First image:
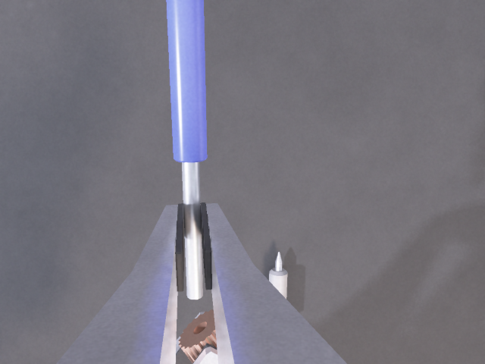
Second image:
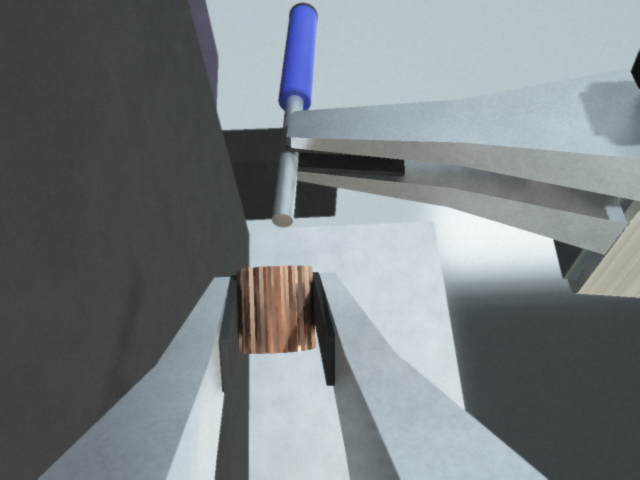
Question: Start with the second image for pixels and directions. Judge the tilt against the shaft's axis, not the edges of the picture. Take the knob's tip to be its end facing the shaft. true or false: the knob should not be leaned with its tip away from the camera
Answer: false
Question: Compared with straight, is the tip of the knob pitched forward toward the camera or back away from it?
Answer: The tip is pitched forward toward the camera.
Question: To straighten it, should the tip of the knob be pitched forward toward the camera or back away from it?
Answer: The tip should be pitched back away from the camera.
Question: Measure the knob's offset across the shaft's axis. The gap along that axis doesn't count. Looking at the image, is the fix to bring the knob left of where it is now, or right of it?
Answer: The fix is to bring it right.
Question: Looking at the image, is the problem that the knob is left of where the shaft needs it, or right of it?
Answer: It's left of it.
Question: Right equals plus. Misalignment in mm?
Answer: -0.8 mm
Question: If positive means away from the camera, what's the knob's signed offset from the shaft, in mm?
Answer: +1.7 mm
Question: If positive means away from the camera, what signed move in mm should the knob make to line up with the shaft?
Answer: -1.7 mm
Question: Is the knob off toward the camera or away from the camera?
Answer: away from the camera
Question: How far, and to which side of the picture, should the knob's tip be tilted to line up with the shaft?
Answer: 8° to the right
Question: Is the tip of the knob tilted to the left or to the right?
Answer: The tip is tilted to the left.
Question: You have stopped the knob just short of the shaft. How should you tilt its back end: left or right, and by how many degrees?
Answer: Left, 8°
